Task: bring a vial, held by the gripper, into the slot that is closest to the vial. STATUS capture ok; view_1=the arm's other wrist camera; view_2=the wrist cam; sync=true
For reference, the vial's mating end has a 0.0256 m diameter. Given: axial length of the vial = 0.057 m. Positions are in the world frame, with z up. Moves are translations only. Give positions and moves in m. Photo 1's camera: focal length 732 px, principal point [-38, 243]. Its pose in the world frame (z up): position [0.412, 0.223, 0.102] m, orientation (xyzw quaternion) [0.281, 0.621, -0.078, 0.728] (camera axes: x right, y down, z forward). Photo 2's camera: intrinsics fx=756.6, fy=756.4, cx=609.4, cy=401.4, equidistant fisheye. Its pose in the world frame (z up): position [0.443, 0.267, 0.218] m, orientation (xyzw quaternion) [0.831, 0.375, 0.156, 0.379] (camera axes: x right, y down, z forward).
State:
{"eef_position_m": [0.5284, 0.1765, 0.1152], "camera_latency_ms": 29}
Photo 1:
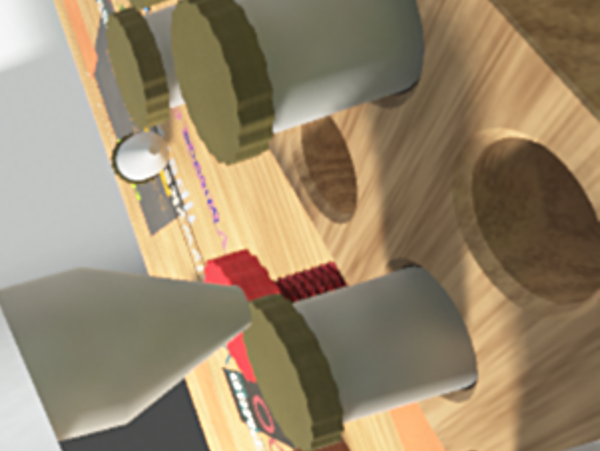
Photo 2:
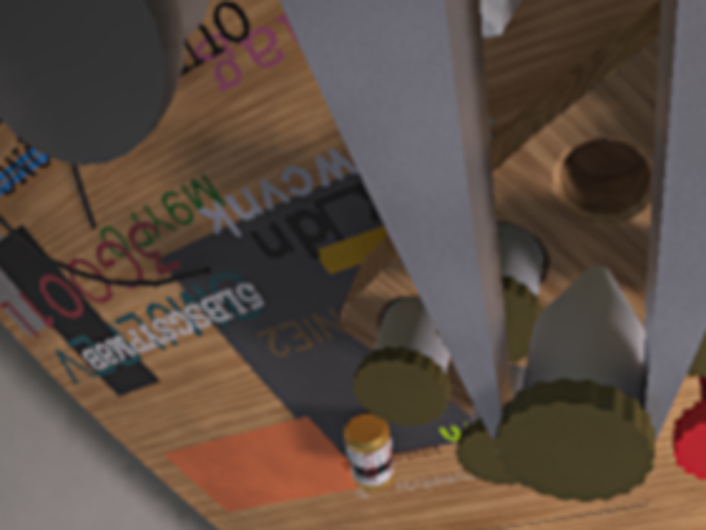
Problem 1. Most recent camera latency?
29 ms

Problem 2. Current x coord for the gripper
0.5284 m

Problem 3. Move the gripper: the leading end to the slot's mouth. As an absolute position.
[0.5280, 0.1775, 0.0723]
